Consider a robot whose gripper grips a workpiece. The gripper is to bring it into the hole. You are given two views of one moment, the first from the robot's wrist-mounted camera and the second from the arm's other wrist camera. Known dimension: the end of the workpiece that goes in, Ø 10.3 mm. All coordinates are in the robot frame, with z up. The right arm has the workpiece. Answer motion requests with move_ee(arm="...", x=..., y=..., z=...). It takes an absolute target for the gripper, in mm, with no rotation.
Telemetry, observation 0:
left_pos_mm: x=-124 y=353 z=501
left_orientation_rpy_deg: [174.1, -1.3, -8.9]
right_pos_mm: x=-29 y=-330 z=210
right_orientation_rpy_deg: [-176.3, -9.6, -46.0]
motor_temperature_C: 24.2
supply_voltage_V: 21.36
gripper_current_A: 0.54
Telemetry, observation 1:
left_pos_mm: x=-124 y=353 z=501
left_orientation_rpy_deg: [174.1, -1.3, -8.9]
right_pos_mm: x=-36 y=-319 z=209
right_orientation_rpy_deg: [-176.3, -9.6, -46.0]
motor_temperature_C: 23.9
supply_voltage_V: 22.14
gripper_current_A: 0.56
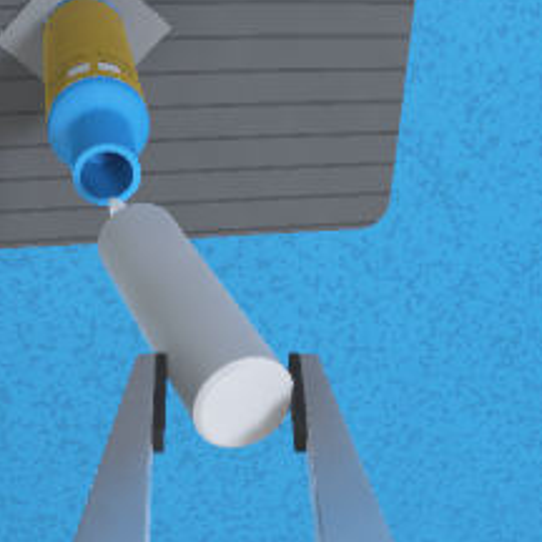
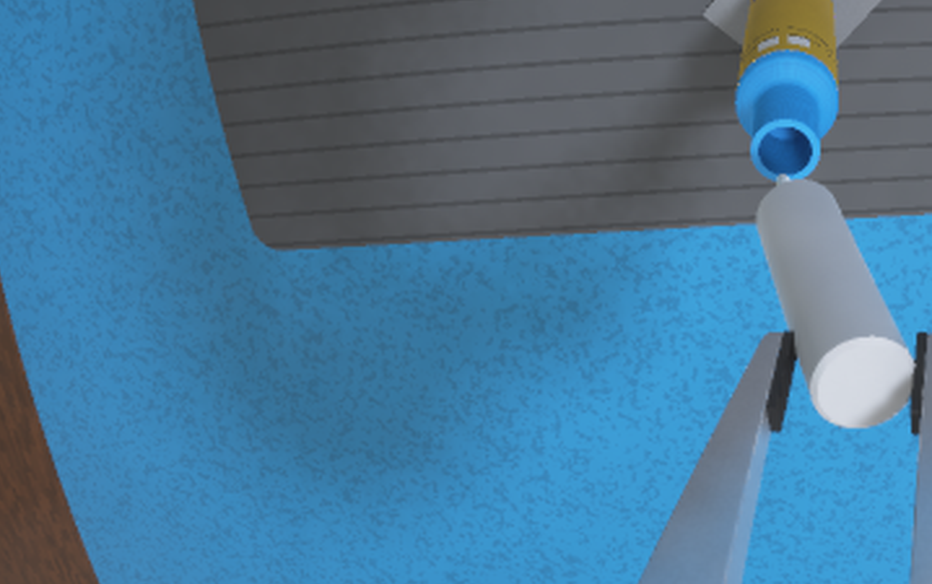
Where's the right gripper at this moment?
x=-36 y=-319 z=209

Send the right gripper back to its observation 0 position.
move_ee(arm="right", x=-29, y=-330, z=210)

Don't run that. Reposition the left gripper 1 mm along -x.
move_ee(arm="left", x=-125, y=353, z=501)
